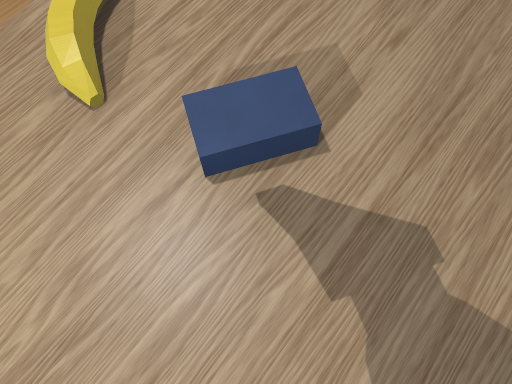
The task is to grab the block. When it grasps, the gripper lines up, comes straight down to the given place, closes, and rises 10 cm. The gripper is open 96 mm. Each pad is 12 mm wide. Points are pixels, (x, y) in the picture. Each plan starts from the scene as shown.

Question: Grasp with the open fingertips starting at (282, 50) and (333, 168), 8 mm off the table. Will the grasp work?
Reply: Yes

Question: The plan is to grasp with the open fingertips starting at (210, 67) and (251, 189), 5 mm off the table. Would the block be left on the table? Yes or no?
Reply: No

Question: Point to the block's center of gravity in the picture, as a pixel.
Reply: (251, 121)

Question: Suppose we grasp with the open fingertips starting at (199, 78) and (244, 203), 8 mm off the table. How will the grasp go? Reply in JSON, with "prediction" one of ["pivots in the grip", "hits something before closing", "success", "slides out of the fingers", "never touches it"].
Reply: {"prediction": "success"}

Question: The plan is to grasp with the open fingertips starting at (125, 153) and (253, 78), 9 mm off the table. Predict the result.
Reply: A finger catches its edge, and pushes it aside.

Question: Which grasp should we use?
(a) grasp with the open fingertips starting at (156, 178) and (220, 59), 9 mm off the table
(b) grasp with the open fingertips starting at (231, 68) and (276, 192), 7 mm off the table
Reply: (b)

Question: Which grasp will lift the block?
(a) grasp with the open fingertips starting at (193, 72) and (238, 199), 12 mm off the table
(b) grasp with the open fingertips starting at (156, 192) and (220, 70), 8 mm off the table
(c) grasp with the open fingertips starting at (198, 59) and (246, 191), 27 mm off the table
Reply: (a)

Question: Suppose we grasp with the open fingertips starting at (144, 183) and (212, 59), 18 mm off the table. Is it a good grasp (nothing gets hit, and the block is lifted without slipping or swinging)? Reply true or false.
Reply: false
